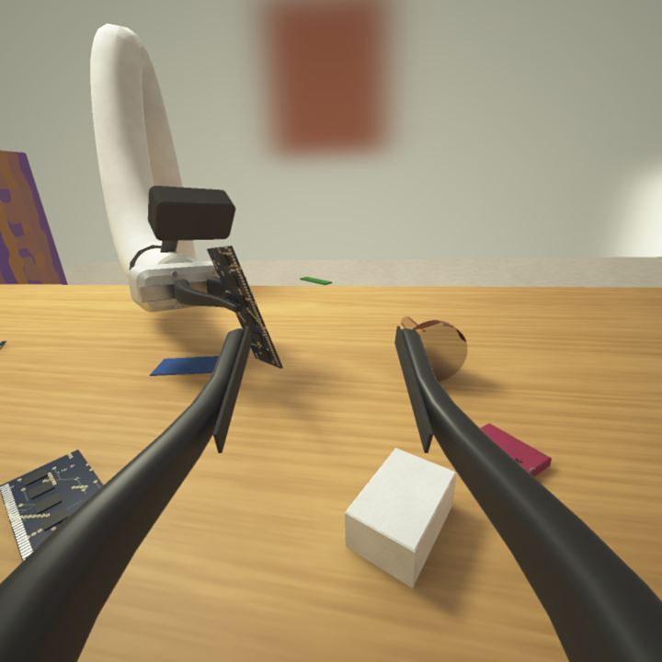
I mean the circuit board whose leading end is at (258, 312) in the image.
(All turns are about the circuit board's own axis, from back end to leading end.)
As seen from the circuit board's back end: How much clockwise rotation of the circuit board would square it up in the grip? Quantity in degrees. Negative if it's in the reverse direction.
-19
